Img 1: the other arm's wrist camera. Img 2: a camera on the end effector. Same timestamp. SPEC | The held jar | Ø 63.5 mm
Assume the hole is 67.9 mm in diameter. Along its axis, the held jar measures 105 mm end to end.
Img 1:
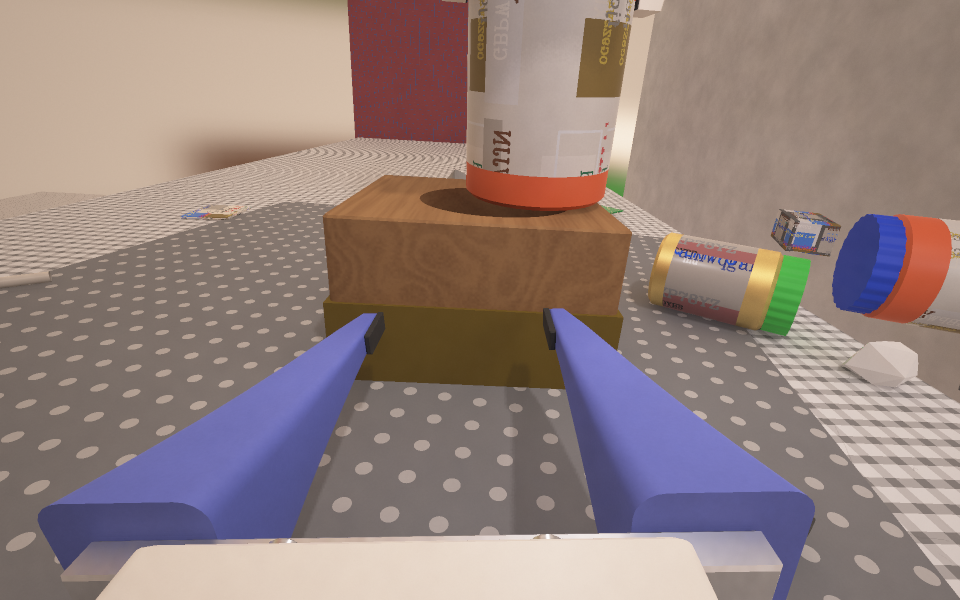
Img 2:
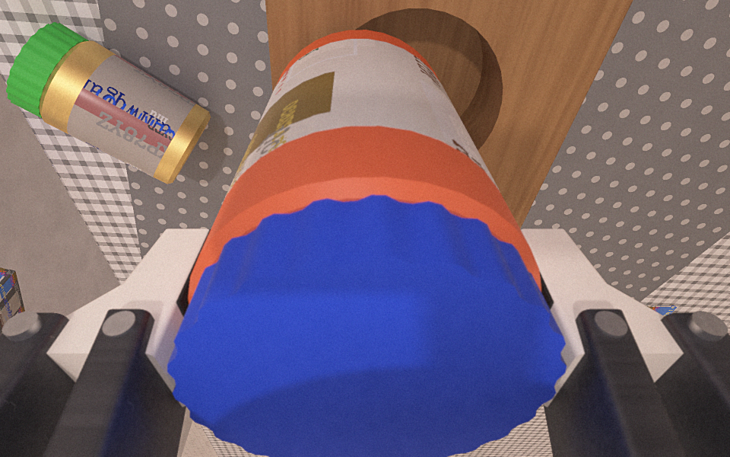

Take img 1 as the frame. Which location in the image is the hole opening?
(494, 200)

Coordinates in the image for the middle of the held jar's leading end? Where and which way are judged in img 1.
(534, 192)

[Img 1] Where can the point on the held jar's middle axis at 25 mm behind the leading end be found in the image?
(539, 135)

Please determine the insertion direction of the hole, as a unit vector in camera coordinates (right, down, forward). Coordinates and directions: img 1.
[-0.06, 0.92, 0.39]

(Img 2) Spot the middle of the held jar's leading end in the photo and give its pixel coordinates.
(359, 122)

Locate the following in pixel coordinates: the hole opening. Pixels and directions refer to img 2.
(409, 110)

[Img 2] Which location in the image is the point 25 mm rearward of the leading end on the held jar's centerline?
(360, 155)

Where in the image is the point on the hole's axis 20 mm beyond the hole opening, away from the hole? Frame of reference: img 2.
(414, 137)

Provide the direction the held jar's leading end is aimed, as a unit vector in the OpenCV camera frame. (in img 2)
[-0.03, -0.63, 0.78]

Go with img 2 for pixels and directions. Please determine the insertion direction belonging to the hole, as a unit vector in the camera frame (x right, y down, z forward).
[0.00, -0.68, 0.73]

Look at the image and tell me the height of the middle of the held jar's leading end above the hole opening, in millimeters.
3.8

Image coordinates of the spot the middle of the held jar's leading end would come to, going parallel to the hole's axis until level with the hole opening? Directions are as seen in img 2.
(359, 118)

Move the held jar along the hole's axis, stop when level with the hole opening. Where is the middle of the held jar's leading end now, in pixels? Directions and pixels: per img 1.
(533, 200)

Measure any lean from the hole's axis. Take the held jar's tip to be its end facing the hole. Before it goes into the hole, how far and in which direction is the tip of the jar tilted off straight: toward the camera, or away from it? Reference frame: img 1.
4° away from the camera

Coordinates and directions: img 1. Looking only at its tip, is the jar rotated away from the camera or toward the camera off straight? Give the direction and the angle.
Away from the camera, 4°

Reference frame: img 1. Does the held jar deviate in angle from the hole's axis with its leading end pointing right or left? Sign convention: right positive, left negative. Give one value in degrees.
+1

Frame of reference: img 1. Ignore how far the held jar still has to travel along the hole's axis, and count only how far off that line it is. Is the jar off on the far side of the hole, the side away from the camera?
Yes

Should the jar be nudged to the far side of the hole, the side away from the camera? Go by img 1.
No
